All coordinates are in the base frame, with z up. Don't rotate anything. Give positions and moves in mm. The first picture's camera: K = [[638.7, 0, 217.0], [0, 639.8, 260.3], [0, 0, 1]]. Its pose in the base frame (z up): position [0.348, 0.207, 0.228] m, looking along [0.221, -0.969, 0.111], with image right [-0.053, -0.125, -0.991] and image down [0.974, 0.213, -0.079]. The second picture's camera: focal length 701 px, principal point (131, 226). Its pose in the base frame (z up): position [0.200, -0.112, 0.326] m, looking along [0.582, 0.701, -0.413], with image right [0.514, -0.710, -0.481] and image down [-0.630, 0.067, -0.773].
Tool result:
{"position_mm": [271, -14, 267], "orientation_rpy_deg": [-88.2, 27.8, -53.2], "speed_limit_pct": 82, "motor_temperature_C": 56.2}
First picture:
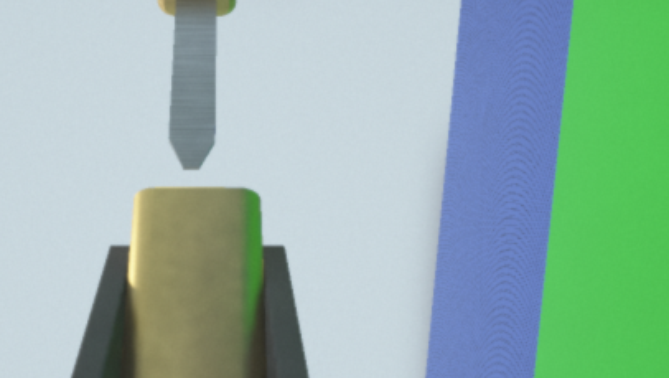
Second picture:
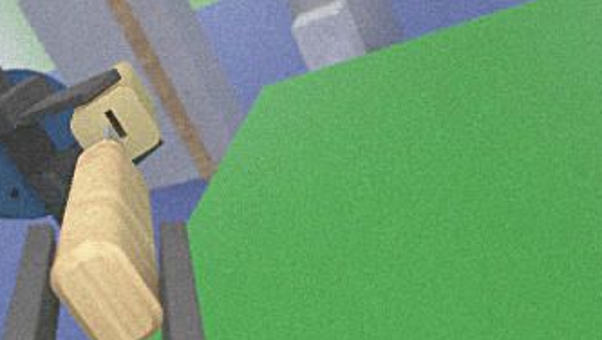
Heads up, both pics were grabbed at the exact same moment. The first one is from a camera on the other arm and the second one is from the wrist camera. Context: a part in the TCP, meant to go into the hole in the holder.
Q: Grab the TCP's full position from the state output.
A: [271, -14, 267]

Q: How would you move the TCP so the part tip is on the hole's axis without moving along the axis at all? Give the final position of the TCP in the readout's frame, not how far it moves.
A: [271, -14, 267]
